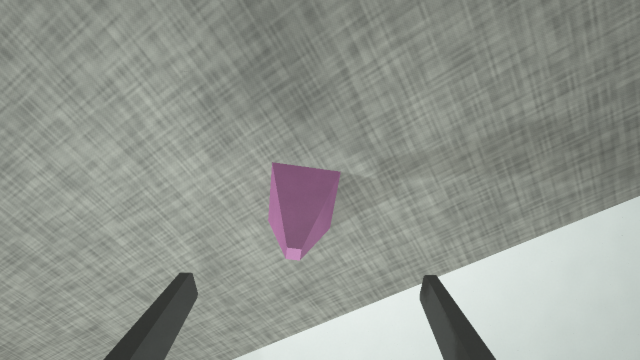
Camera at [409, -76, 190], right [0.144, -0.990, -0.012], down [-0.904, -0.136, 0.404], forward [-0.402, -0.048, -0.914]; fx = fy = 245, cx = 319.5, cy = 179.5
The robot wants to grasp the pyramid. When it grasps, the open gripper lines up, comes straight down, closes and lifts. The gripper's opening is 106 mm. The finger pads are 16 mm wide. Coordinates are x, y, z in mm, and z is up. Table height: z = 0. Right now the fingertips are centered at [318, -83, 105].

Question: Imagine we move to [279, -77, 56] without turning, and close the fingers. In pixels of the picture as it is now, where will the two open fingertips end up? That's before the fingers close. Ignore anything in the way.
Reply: [223, 267] and [371, 269]

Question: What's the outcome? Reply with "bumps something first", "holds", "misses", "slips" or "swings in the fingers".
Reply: misses
